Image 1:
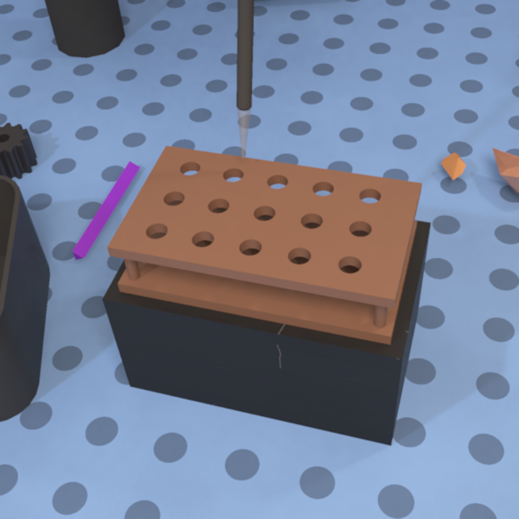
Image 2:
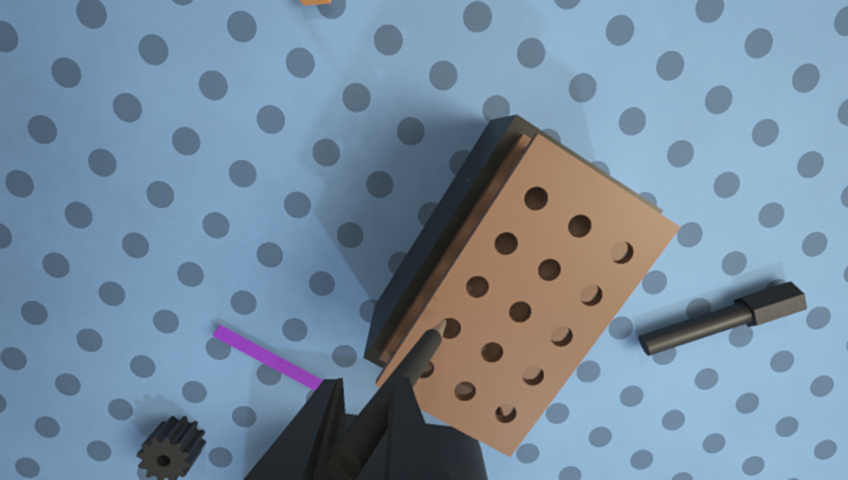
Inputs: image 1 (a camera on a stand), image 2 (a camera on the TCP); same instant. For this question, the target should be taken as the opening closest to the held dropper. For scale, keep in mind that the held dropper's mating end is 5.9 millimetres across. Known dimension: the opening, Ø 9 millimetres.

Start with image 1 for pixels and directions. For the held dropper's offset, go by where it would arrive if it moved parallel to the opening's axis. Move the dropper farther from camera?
No
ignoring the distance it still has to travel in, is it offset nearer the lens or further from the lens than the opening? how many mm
further from the lens, 3.5 mm
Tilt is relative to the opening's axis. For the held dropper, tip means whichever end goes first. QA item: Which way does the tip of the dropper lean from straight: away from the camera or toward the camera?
The tip leans 15.3° toward the camera.
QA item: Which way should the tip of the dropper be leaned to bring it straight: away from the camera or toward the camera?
The tip should be leaned 15.3° away from the camera.
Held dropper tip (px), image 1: [243, 157]
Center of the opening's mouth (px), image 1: [233, 175]
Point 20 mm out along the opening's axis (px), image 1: [229, 138]
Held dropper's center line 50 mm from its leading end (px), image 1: [245, 43]
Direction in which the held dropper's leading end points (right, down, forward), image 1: [-0.03, 0.85, 0.52]
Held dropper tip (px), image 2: [444, 321]
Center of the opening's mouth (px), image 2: [449, 328]
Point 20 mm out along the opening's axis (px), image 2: [454, 351]
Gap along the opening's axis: 6.1 mm
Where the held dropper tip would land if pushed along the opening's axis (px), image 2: [443, 315]
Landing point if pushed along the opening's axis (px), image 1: [244, 168]
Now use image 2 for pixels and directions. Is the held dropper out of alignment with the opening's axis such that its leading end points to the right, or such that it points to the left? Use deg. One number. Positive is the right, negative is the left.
12.1
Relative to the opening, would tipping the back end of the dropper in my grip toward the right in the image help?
Yes
